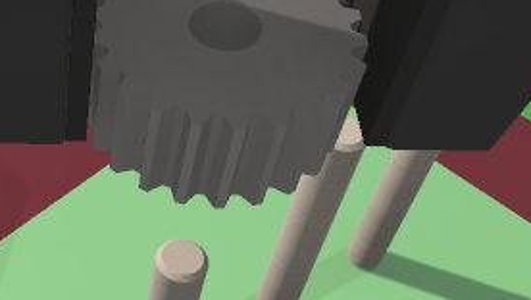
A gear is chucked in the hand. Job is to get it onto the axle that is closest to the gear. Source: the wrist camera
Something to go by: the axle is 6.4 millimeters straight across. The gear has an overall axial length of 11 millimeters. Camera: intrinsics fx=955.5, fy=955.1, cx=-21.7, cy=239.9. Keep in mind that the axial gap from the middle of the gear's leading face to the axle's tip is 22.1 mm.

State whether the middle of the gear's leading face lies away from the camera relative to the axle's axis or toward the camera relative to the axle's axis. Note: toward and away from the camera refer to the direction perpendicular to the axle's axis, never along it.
away
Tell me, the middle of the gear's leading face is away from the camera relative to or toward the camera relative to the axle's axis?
away
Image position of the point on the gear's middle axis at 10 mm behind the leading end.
[223, 35]
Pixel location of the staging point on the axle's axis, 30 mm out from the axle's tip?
[225, 76]
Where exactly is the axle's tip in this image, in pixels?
[182, 257]
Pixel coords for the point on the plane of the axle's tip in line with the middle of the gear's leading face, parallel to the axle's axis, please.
[178, 234]
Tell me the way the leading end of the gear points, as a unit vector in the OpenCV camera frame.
[0.04, 0.59, 0.81]
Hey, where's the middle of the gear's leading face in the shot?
[206, 108]
